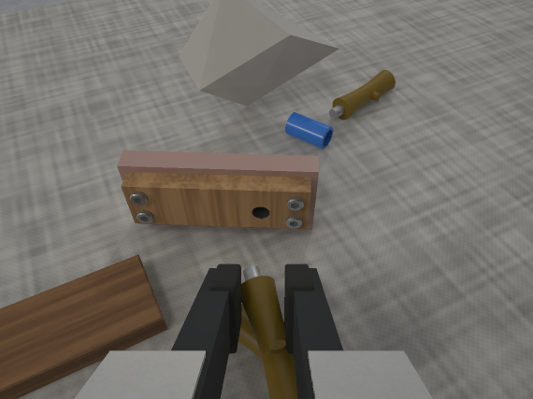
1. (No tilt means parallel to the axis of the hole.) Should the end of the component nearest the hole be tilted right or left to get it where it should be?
right
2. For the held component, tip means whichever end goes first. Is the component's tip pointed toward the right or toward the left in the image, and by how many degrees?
Toward the left, 19°
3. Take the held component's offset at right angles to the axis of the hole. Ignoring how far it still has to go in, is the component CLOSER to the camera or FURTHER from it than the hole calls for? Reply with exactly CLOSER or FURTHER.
CLOSER
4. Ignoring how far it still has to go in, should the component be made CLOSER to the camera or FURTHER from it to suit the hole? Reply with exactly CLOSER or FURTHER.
FURTHER
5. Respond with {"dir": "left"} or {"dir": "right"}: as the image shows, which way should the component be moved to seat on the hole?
{"dir": "right"}
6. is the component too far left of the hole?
yes
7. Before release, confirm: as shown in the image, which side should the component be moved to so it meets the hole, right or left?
Right
